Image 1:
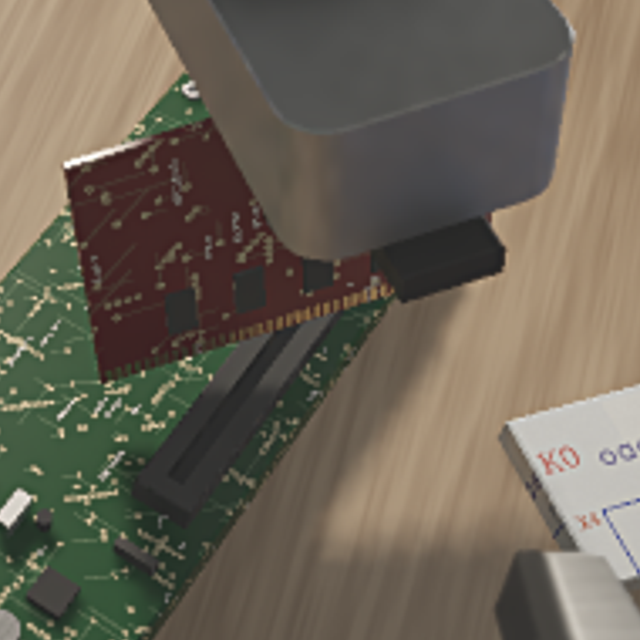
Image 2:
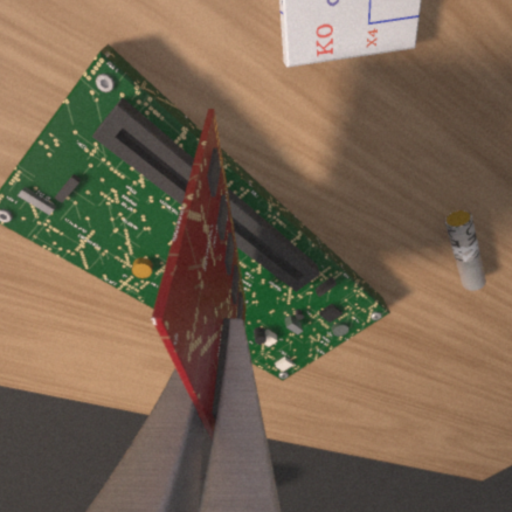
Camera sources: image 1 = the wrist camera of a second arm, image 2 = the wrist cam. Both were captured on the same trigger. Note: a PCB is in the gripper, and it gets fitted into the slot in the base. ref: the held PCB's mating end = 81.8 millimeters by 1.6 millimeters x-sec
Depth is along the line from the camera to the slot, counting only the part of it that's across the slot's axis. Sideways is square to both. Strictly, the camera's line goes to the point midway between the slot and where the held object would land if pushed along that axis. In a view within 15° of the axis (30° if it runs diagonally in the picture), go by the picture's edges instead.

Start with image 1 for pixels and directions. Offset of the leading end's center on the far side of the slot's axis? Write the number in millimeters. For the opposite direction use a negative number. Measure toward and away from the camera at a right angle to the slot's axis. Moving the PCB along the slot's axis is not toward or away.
-2
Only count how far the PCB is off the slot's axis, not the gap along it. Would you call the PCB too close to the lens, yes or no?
Yes
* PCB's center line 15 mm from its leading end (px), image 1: (291, 274)
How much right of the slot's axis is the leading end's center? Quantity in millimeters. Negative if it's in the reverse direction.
1
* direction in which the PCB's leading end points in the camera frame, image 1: [0.20, 0.63, 0.75]
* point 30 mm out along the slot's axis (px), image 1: (308, 251)
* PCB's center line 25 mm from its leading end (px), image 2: (224, 289)
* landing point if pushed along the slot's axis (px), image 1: (285, 343)
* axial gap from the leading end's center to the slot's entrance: 8 mm
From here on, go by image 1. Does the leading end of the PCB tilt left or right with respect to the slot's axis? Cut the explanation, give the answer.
right
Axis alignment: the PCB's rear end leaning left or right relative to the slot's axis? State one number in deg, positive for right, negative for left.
-12
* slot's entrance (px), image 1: (281, 336)
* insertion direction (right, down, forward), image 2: [-0.11, -0.62, 0.77]
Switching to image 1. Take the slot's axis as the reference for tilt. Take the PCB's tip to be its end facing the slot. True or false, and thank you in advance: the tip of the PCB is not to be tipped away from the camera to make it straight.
False
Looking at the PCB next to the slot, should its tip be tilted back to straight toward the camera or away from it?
Its tip should be tilted back away from the camera.
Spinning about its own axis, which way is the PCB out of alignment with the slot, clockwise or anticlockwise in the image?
It's out clockwise.
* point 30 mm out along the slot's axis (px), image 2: (228, 273)
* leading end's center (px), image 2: (231, 229)
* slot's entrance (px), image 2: (225, 217)
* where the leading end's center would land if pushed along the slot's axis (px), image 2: (230, 216)
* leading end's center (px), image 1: (292, 322)
